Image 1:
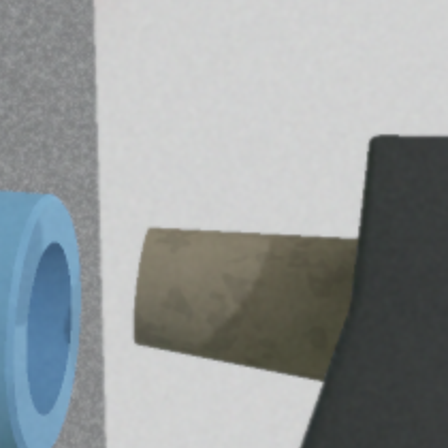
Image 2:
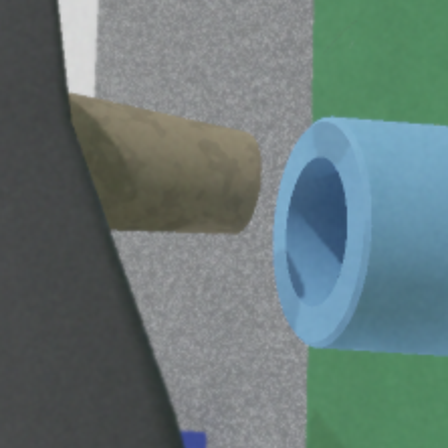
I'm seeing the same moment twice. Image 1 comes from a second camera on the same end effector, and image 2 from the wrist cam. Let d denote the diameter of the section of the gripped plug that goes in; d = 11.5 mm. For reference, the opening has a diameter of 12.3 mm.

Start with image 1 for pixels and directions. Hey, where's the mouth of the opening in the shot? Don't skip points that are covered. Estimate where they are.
(50, 328)
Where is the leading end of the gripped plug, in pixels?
(143, 286)
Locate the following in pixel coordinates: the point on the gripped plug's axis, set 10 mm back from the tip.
(281, 303)
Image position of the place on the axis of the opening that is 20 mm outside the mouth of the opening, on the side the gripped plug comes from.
(336, 348)
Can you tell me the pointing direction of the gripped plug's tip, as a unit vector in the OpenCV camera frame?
[-0.98, -0.12, -0.16]
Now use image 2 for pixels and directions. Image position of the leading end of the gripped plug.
(238, 183)
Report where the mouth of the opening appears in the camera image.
(314, 231)
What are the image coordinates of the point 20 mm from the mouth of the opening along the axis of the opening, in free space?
(74, 214)
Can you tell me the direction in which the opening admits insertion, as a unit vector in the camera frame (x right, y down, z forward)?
[0.99, 0.07, 0.09]
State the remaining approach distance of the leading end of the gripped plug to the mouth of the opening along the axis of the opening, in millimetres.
5.7 mm
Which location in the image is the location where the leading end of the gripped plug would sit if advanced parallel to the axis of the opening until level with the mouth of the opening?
(304, 188)
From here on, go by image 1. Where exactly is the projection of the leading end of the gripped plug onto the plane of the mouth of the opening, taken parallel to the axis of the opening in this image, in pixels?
(62, 280)
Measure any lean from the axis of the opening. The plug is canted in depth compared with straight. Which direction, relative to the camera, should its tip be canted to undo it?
Away from the camera
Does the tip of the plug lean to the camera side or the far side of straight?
It leans to the camera side, by 4°.
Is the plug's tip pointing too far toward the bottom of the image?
No
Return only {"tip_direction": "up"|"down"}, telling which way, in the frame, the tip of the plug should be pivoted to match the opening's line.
{"tip_direction": "down"}
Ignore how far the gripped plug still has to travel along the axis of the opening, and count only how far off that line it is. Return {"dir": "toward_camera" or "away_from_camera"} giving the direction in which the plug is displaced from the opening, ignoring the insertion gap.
{"dir": "away_from_camera"}
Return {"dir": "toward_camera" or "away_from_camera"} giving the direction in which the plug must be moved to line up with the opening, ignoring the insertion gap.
{"dir": "toward_camera"}
